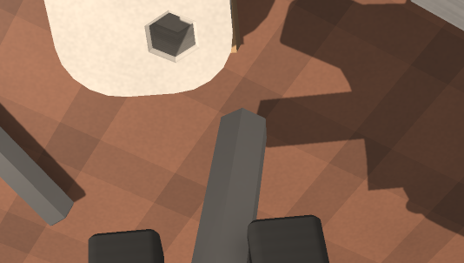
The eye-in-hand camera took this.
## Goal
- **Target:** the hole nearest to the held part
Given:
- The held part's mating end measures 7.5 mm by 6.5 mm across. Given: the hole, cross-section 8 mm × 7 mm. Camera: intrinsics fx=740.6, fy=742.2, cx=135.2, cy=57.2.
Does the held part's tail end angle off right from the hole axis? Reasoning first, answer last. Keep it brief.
Tip at (244, 125)
20 mm back along its center line: (227, 227)
If it were straight, that would be at (248, 217)
The difference has a component of 20.6 px left
At about 7.97 px/mm, that's 20.6 / 7.97 = 2.6 mm
Its tail end leans asin(2.6 / 20) = 7° that way, so its tip points right
Answer: no

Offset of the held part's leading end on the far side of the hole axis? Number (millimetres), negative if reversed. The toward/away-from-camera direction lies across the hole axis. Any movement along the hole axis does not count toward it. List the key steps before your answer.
Tip at (244, 125), hole at (172, 37)
Gap along the axis ≈ 11.8 mm
Pushed straight in, it lands at (242, 83)
Its miss has a component of 44.5 px away from the camera
Scale that way ≈ 5.39 px/mm
Offset = 44.5 / 5.39 = 8.3 mm
Answer: +8.3

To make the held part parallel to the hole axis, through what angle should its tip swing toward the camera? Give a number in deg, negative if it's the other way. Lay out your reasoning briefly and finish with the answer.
If it were straight, the held part would be seen about 35° from end-on
It's seen about 41° from end-on
Its tail end leans 41 - 35 = 6° away from the camera, so its tip points toward the camera
Answer: -6

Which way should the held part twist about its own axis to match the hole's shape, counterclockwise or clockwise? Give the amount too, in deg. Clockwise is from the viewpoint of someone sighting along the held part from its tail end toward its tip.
1° counterclockwise

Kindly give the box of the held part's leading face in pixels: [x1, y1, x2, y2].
[224, 109, 263, 141]

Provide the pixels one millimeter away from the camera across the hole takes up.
5.6

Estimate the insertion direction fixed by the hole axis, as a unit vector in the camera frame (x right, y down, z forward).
[0.10, -0.50, 0.86]

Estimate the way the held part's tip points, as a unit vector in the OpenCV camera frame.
[0.22, -0.58, 0.79]

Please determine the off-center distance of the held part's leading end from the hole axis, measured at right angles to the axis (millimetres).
14.0
